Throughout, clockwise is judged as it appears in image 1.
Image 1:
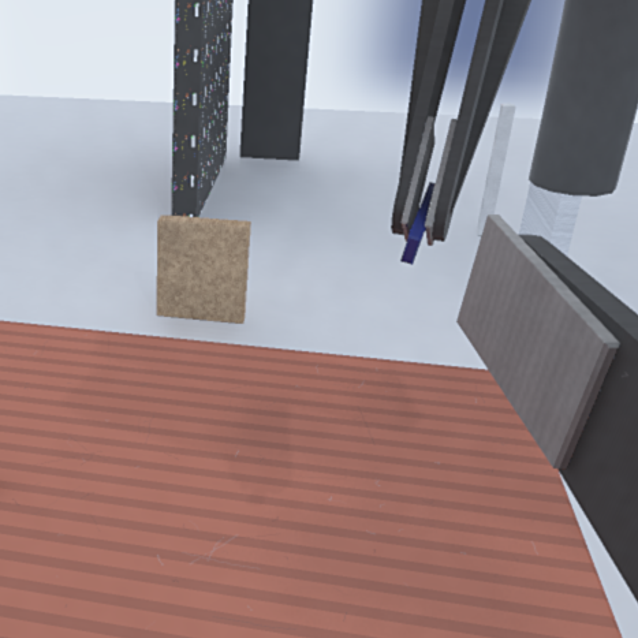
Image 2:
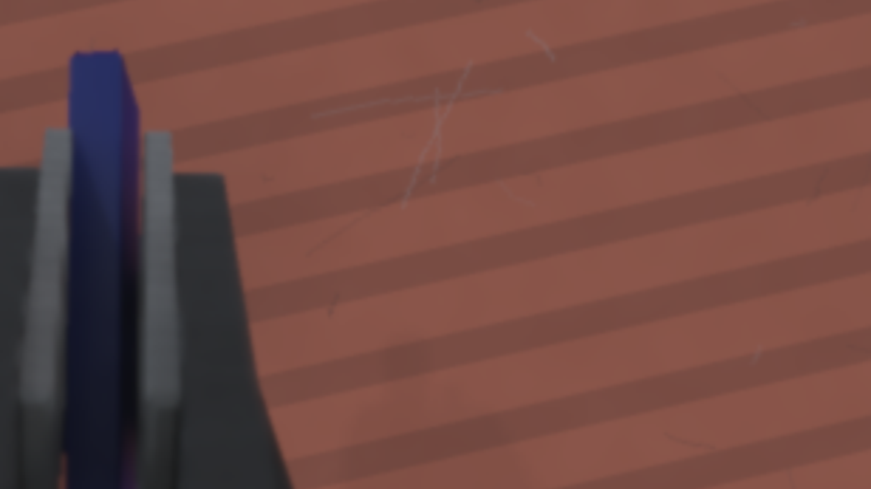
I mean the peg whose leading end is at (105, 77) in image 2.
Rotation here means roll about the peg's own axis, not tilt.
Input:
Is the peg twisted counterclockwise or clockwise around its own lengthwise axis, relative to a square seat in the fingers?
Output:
clockwise
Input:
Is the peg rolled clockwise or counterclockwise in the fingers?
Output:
clockwise
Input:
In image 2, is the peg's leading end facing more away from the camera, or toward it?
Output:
away
